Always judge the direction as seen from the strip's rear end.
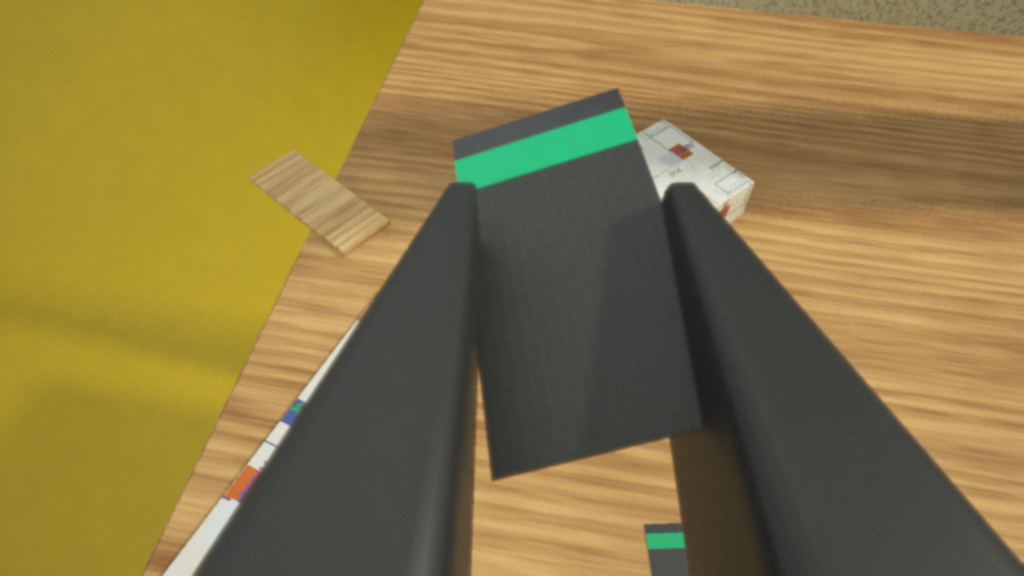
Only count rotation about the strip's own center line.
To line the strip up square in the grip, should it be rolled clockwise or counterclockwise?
Clockwise
